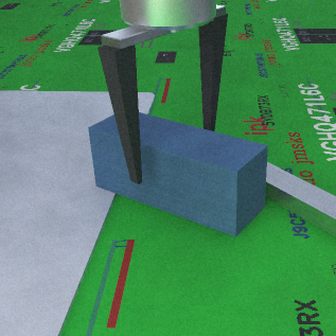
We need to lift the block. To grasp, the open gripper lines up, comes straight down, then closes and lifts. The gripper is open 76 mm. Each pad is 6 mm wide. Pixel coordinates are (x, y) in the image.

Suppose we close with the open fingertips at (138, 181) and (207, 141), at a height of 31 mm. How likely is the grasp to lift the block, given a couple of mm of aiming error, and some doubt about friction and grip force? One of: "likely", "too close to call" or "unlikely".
likely
